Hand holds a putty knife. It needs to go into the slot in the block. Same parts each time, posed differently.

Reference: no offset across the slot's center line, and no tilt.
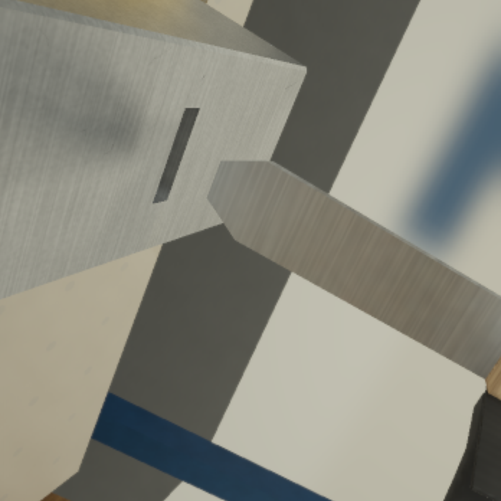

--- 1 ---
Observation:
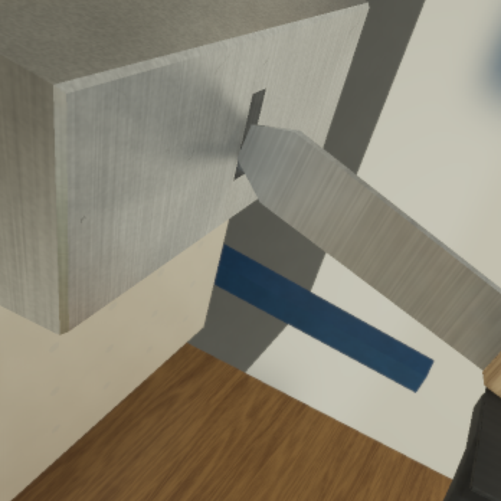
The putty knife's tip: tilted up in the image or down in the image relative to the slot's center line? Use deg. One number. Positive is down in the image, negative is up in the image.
-7
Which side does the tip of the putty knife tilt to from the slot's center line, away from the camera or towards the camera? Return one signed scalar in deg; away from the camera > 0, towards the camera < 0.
+2
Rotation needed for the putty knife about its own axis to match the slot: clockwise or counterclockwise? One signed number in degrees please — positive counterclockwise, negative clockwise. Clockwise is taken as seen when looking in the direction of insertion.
+8
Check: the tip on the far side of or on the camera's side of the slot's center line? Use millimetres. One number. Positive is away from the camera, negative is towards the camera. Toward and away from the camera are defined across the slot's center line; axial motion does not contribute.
-2

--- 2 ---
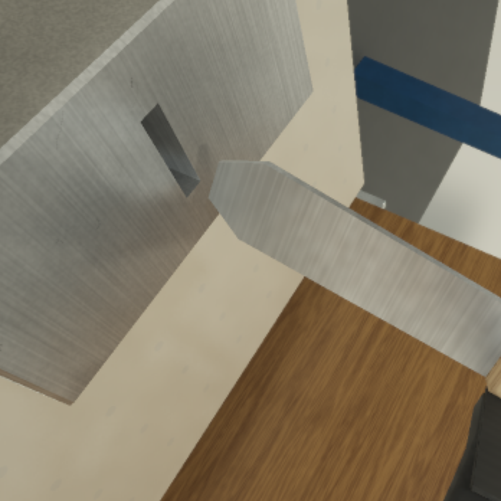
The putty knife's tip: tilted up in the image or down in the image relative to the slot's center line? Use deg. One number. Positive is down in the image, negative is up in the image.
-8
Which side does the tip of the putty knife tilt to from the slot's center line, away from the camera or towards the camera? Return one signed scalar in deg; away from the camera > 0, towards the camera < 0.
-8
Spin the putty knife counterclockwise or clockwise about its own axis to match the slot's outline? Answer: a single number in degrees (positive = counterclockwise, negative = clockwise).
+36
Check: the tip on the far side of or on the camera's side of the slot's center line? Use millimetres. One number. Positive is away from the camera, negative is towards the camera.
+8

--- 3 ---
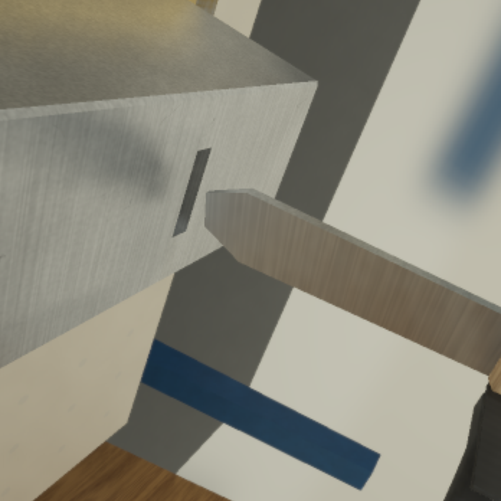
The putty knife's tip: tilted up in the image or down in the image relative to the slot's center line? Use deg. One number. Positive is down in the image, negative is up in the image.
+5
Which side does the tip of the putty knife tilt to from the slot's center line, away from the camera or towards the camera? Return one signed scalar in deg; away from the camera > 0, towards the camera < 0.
+3
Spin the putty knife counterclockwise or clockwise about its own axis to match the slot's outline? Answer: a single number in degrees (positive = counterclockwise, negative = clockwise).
-13
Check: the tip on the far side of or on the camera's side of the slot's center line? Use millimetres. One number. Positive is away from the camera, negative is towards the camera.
-2

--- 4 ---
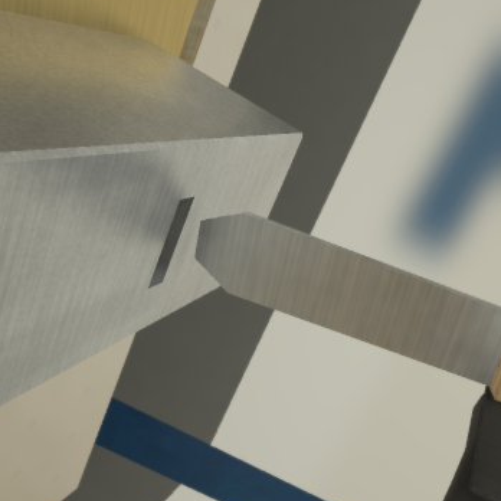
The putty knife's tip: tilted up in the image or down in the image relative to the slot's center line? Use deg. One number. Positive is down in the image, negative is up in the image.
+9
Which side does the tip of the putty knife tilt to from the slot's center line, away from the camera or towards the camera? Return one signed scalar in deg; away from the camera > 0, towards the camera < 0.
+5
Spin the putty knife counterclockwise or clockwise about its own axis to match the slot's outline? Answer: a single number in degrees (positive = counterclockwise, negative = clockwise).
0
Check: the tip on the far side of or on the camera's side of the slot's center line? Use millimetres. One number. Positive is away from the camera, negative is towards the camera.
+4

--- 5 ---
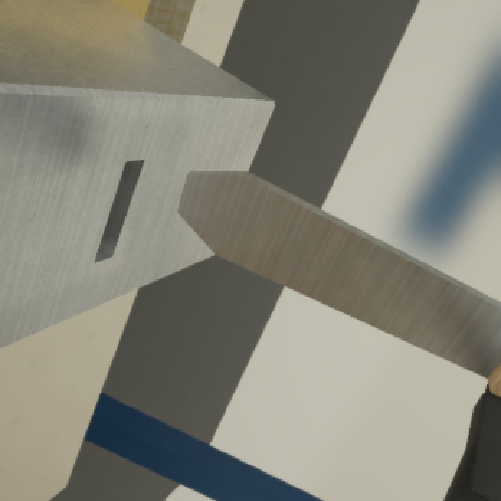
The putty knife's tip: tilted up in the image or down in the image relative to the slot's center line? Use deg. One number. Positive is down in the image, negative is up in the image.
+5
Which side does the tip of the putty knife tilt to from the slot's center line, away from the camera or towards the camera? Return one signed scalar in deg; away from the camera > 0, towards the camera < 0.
-10
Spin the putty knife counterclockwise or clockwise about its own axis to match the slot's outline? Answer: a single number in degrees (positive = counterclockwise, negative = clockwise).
-11
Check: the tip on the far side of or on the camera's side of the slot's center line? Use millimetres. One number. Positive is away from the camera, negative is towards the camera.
-4

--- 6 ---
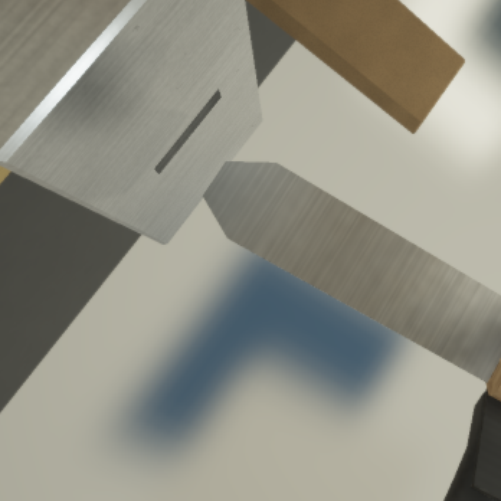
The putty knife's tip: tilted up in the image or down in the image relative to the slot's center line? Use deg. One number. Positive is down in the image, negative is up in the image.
+4
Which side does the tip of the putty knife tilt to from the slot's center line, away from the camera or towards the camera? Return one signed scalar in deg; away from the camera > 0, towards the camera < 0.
+11
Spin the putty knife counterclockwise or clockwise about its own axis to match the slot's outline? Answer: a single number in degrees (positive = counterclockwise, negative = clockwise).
-1
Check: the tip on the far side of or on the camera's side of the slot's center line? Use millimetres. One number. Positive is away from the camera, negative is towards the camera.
-5

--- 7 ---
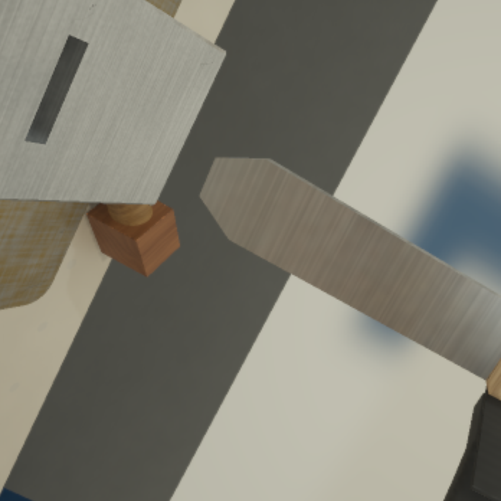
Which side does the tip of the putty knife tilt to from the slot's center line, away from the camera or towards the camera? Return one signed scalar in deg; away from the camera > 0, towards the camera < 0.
-4
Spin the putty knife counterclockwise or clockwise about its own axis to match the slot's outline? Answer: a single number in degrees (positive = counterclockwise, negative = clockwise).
-8
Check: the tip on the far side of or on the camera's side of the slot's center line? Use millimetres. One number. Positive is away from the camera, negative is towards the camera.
+2
